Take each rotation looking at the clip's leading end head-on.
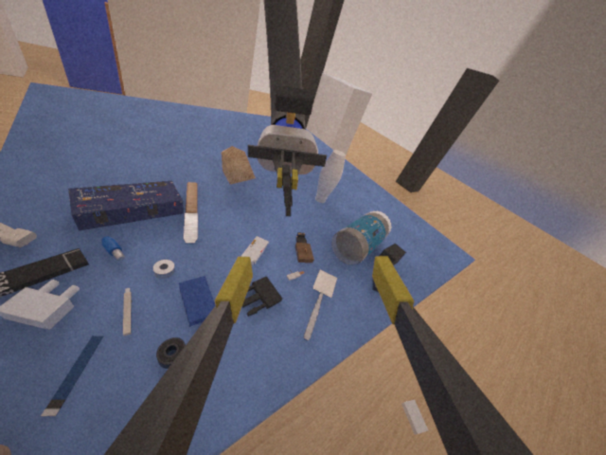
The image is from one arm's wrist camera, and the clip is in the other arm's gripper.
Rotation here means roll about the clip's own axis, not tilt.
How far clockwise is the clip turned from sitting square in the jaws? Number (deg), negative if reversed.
-10
